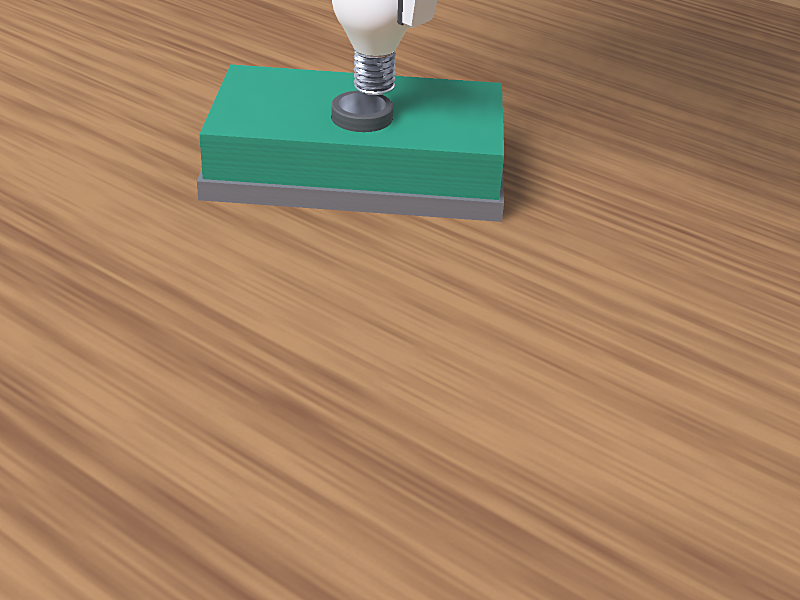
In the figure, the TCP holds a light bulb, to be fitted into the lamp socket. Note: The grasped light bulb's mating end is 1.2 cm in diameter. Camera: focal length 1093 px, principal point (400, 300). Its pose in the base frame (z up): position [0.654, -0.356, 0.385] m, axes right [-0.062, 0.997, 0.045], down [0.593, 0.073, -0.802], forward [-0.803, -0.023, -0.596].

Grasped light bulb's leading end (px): (374, 86)
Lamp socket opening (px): (362, 103)
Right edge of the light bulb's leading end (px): (394, 87)
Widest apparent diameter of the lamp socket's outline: 47 px
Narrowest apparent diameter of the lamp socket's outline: 21 px
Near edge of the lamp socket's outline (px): (361, 114)
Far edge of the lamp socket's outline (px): (362, 93)
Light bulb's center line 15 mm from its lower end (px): (375, 37)
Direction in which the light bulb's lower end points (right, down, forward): [-0.03, 0.81, 0.58]
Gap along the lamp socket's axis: 4 mm
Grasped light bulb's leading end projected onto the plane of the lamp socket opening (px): (374, 98)
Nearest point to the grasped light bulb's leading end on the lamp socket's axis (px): (362, 91)
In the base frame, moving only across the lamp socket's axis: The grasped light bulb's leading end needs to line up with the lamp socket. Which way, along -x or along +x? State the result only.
+x
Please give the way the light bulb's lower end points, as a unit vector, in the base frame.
[0.01, 0.02, -1.00]
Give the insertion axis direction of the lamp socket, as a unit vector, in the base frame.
[0.00, 0.00, -1.00]
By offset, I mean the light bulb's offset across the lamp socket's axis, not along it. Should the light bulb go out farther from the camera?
No
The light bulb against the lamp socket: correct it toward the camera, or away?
toward the camera
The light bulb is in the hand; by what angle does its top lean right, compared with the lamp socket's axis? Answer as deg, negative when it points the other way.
-1
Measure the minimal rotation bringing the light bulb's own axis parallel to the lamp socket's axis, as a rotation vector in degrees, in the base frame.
[-1, 1, 0]
